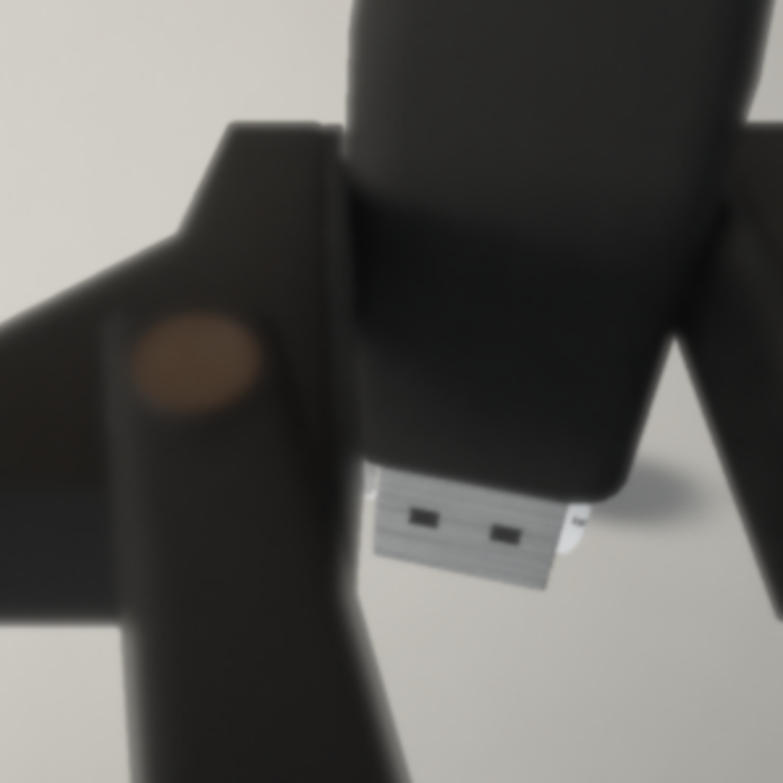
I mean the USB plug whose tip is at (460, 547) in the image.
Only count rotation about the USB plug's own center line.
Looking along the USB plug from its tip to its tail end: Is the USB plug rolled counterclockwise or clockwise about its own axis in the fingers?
Counterclockwise
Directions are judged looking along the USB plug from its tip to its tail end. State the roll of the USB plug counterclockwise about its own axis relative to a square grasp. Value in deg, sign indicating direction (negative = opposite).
14
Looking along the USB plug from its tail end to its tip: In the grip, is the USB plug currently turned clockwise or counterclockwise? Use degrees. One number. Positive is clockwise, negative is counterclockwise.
14
